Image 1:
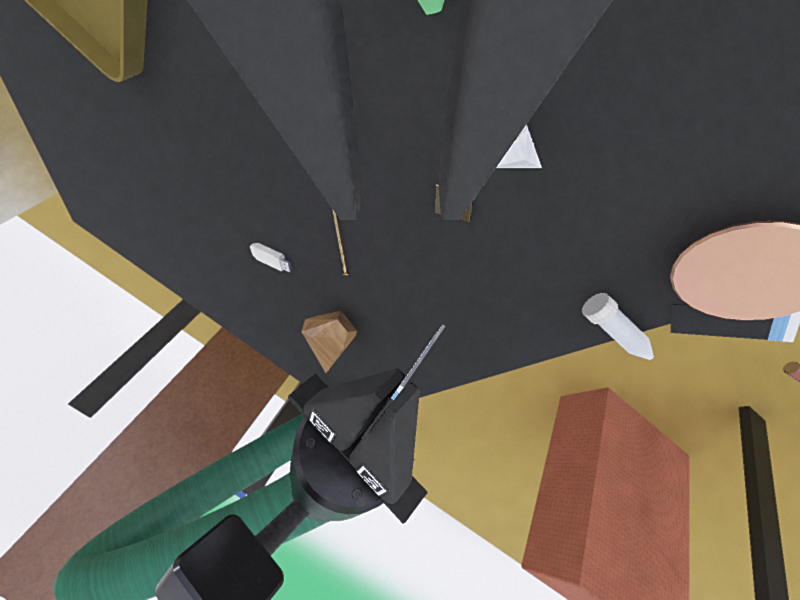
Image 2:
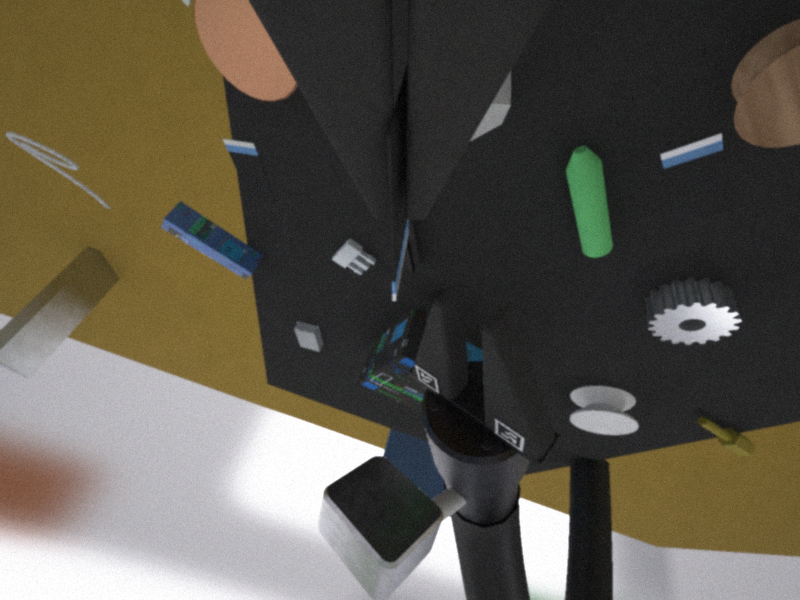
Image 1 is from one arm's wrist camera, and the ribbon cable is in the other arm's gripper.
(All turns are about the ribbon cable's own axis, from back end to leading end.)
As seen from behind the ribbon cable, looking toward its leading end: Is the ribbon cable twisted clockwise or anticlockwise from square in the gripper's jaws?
Clockwise
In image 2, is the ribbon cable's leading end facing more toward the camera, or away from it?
Away
